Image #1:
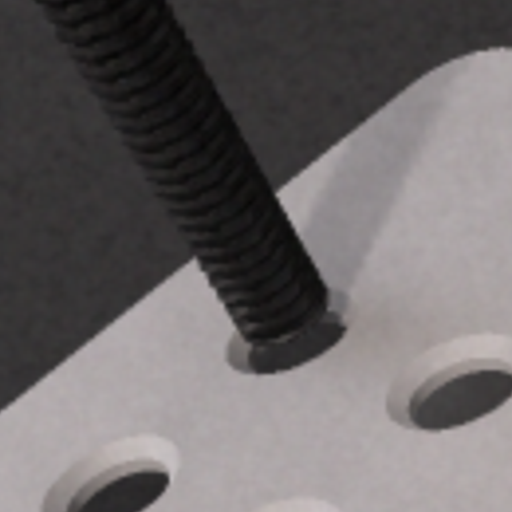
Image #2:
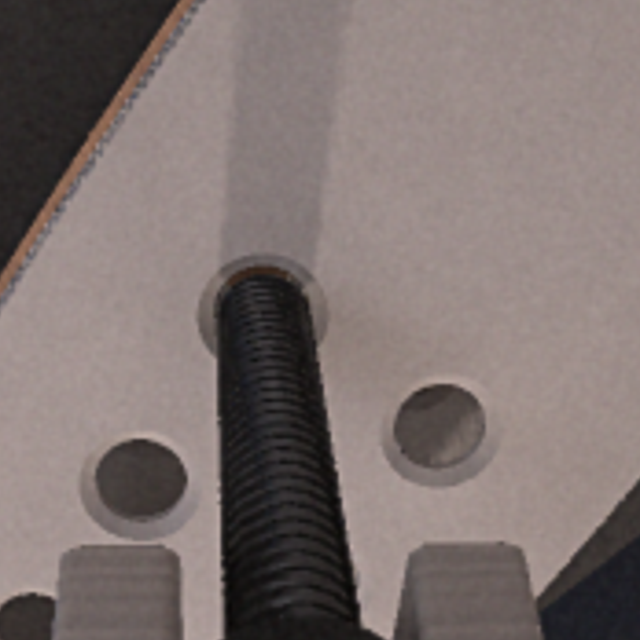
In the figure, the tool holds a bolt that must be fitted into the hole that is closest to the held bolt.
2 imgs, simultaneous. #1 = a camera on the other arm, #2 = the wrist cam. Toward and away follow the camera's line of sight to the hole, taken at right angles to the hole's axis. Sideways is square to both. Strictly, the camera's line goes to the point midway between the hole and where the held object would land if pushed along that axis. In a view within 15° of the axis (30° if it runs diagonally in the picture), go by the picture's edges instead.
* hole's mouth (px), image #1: [290, 330]
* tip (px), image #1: [285, 314]
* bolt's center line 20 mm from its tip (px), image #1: [211, 186]
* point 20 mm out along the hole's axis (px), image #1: [221, 189]
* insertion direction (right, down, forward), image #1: [0.30, 0.74, 0.60]
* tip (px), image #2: [263, 314]
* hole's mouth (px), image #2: [263, 316]
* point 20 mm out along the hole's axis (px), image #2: [270, 372]
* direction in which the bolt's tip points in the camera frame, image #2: [-0.01, -0.56, 0.83]
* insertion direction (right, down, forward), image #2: [-0.01, -0.44, 0.90]
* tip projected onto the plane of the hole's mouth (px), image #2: [262, 309]
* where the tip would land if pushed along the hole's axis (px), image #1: [292, 326]

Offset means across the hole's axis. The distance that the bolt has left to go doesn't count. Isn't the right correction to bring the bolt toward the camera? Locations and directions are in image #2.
No

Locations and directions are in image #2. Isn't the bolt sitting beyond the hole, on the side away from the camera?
No

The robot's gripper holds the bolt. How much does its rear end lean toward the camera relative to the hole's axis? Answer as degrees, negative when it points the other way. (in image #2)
-8

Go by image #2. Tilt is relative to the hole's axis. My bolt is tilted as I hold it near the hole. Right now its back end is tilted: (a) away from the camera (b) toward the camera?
a
